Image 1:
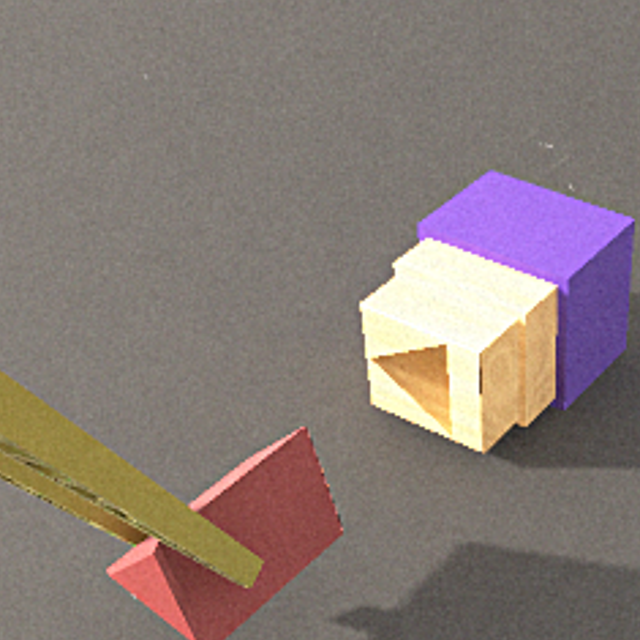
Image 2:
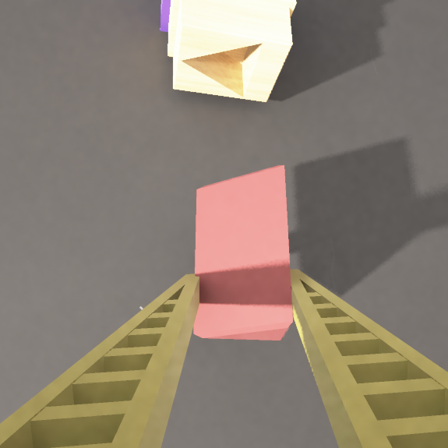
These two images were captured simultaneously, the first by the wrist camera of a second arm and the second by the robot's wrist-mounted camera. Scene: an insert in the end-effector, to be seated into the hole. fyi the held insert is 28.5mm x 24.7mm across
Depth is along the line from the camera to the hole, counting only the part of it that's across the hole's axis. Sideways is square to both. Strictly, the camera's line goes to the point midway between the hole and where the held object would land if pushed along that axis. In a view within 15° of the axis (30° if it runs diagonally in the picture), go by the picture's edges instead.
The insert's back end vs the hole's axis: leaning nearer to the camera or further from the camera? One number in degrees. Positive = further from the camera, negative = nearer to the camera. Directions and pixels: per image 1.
1

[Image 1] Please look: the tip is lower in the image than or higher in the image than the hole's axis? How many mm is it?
Higher, 2.4 mm

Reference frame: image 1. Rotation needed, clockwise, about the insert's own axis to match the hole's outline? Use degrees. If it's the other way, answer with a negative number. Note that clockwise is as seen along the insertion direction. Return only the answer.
13

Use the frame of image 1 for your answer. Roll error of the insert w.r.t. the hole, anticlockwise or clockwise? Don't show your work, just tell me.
Anticlockwise

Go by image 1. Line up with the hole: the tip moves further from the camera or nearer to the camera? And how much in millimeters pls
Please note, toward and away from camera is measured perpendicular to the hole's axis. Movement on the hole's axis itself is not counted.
Further, 9.1 mm

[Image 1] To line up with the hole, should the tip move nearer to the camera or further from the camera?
Further
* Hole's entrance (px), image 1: (422, 380)
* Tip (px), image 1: (302, 470)
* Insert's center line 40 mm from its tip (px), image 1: (168, 580)
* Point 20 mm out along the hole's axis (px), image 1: (373, 423)
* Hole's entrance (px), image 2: (229, 68)
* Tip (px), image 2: (252, 185)
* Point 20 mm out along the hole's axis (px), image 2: (231, 117)
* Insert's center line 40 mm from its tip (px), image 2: (256, 320)
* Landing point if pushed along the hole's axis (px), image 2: (246, 53)
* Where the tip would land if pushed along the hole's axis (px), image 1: (433, 357)

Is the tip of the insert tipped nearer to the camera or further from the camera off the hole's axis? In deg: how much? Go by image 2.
Further, 1°

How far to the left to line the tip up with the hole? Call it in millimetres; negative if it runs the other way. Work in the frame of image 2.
5.9

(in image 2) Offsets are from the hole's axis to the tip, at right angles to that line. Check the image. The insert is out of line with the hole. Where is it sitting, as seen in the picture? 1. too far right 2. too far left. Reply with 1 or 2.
1

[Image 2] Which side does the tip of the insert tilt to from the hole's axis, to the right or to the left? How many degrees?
Right, 1°

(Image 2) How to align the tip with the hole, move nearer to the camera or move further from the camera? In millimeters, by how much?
Further, 7.3 mm

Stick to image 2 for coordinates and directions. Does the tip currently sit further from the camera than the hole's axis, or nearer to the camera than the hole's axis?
Nearer
